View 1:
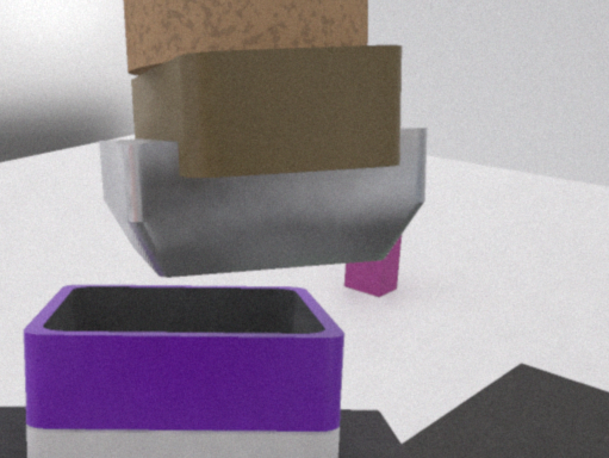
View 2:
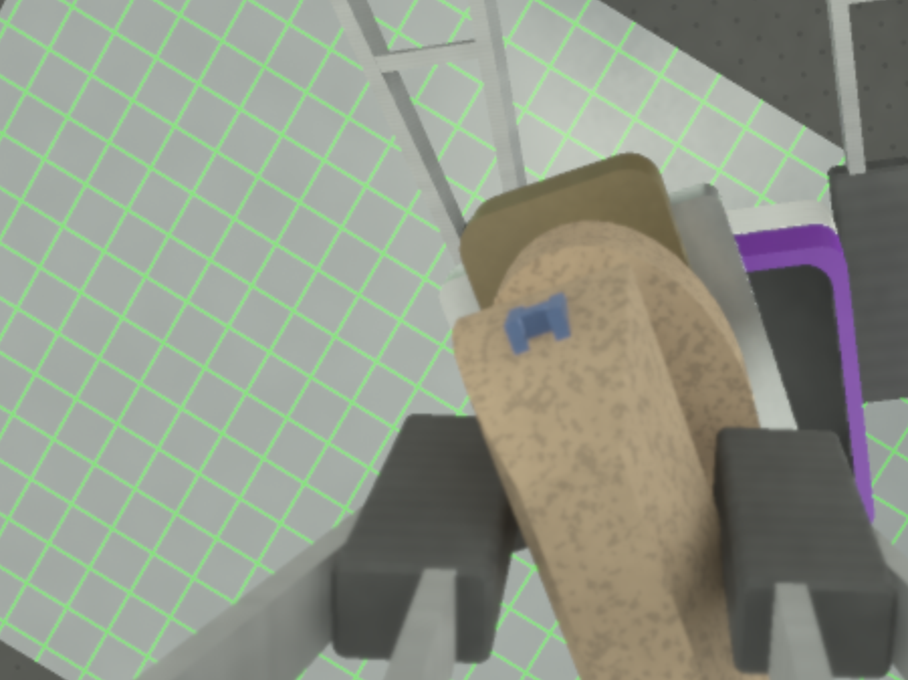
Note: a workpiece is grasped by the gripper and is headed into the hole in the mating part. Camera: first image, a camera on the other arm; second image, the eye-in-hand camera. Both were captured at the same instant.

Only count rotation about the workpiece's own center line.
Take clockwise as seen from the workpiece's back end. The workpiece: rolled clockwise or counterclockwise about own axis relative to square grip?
Counterclockwise
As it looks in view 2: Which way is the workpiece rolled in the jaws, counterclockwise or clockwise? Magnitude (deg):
21° counterclockwise
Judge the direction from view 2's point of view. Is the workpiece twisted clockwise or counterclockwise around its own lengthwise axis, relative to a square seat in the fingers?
Counterclockwise
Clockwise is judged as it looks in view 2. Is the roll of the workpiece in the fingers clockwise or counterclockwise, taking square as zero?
Counterclockwise
